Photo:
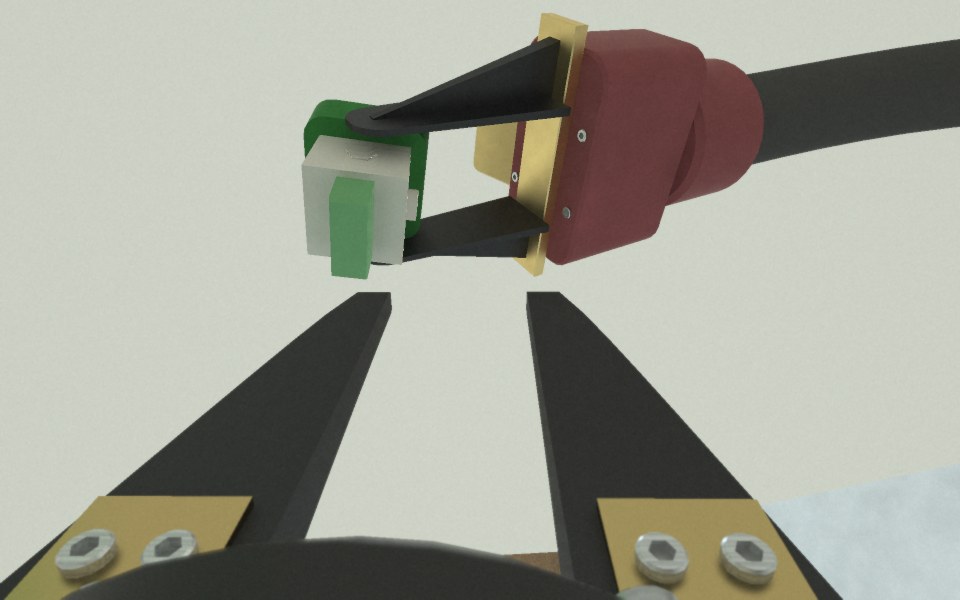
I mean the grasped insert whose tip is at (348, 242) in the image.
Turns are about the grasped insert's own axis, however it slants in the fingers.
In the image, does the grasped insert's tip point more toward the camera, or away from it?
Toward

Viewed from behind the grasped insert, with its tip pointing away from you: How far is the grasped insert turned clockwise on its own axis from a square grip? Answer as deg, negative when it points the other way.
-4

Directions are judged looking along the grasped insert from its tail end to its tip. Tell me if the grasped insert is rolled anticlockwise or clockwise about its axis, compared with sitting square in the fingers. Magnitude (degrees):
Anticlockwise, 4 degrees
